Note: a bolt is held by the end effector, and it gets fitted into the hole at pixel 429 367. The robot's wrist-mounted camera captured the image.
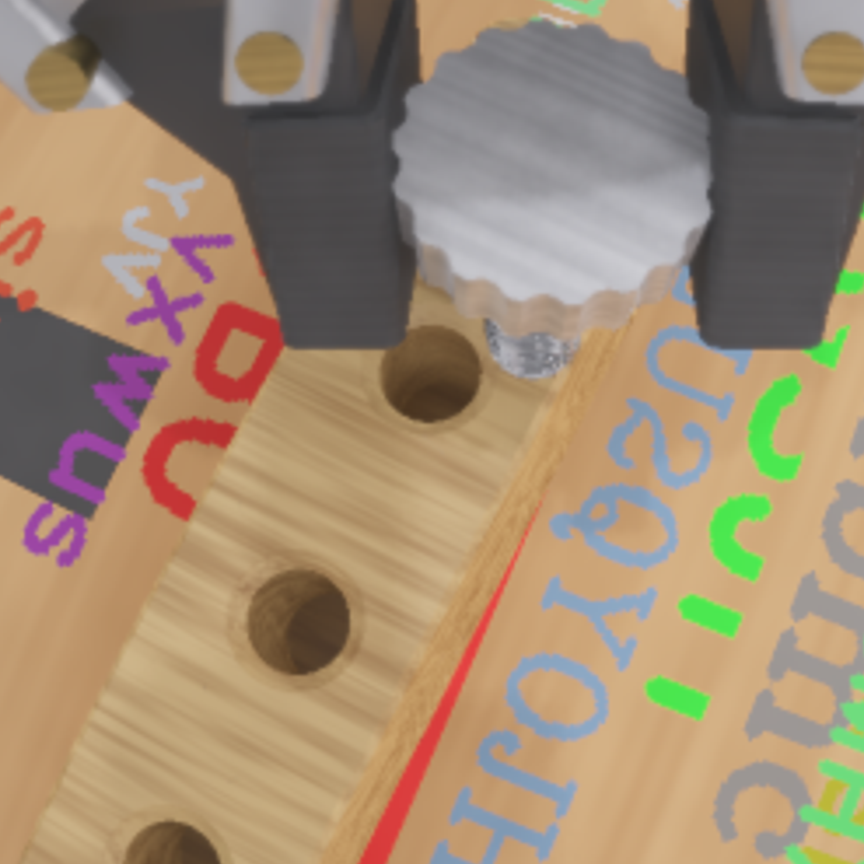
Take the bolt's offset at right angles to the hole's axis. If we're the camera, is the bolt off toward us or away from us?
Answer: away from us

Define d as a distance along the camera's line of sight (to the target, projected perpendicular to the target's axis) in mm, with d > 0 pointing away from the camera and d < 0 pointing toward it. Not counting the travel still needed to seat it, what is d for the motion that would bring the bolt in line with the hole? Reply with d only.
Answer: -2

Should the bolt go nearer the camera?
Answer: Yes

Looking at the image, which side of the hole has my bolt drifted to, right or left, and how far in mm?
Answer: Right, 11 mm

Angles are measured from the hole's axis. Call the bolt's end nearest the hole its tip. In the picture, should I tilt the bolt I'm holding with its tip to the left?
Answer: No

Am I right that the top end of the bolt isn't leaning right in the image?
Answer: No

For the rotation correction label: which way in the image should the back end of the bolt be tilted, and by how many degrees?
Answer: Left, 2.1°
